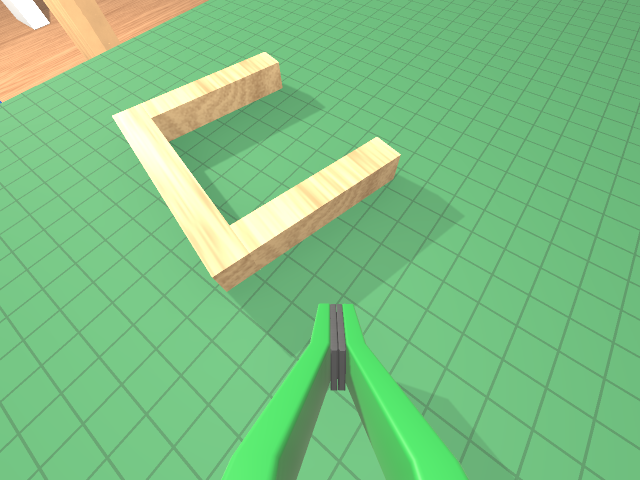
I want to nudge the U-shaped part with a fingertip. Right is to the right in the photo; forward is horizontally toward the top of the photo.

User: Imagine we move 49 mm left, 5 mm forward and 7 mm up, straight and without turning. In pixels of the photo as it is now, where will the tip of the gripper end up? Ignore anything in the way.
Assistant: [222, 305]

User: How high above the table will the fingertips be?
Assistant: 24 mm

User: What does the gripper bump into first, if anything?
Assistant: Nothing

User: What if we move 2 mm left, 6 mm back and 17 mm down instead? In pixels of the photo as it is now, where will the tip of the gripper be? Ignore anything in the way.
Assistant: [332, 341]
